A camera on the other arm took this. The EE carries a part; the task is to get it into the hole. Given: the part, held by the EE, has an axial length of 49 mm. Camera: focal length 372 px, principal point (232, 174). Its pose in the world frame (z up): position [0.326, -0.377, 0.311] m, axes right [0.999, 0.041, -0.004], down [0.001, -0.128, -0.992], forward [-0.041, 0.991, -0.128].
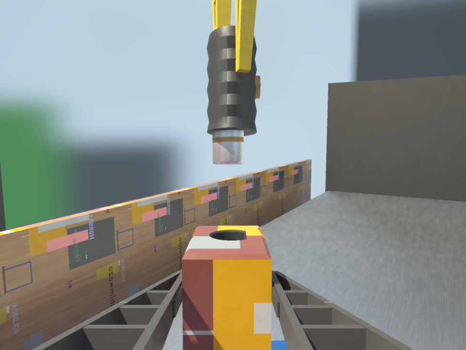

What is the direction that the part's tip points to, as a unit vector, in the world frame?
[0.00, -0.13, -0.99]
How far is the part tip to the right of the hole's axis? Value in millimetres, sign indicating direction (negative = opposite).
0.0
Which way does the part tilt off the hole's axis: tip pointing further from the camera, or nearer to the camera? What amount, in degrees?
4.9 degrees nearer
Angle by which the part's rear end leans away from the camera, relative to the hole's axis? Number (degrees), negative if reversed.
4.9
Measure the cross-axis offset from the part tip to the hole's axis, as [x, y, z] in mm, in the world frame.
[0.0, 0.1, 0.0]
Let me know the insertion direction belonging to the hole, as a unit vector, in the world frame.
[0.00, -0.05, -1.00]
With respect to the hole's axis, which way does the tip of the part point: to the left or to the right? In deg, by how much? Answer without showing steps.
0.1 degrees right
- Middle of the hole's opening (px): (231, 234)
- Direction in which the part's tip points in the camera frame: [0.00, 1.00, -0.01]
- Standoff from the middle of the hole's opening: 28.5 mm
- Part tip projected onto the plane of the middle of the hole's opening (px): (232, 234)
